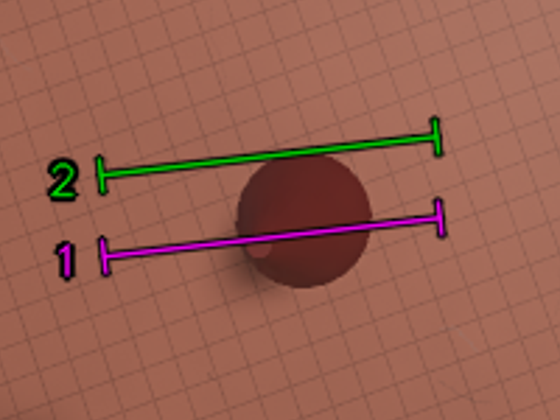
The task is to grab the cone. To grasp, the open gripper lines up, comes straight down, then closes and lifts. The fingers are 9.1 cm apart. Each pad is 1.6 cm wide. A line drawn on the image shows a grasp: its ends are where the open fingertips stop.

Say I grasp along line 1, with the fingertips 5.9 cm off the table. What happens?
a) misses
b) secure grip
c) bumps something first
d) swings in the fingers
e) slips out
b
